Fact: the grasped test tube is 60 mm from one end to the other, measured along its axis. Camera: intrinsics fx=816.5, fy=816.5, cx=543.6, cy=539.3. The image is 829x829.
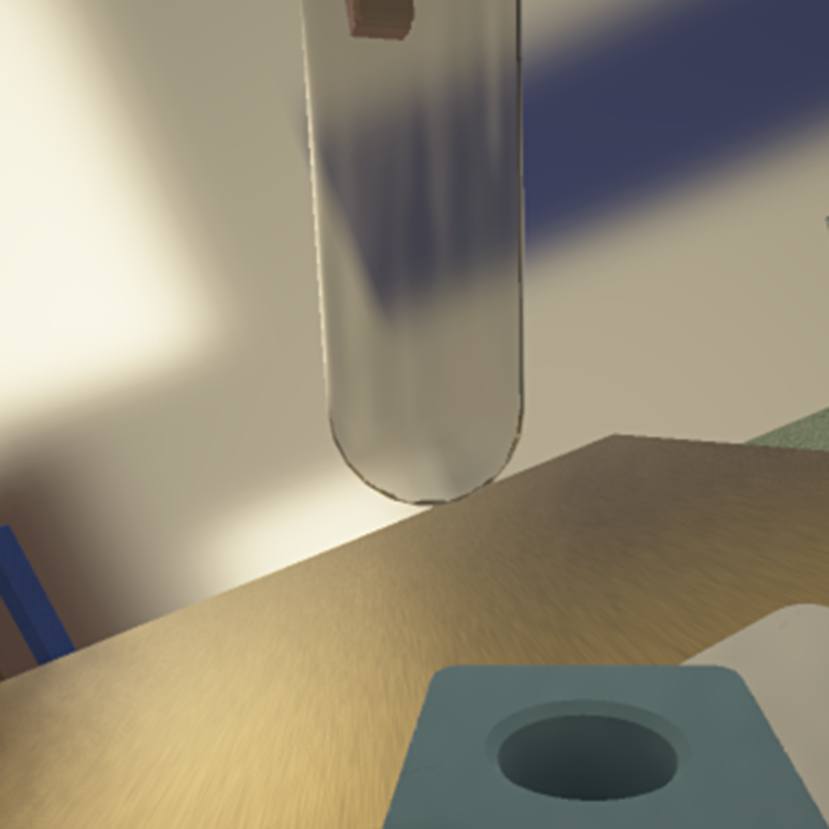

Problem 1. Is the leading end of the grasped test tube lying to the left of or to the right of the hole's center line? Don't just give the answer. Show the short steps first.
Tip at [430, 503], hole at [587, 744]
Gap along the axis ≈ 27.5 mm
Pushed straight in, it lands at [439, 743]
Its miss has a component of 148.3 px left
Scale that way ≈ 8.94 px/mm
Offset = 148.3 / 8.94 = 16.6 mm
Final answer: Left
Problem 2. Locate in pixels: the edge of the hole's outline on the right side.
[676, 742]
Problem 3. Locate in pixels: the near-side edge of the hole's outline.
[596, 793]
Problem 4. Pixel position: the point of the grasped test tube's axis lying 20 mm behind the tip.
[423, 302]
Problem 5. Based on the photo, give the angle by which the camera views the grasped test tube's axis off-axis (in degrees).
79
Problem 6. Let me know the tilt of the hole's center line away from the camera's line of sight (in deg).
62
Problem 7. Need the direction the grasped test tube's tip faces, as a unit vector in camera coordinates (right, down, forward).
[0.00, 0.97, 0.24]
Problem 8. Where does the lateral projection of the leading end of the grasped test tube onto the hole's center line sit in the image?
[590, 503]
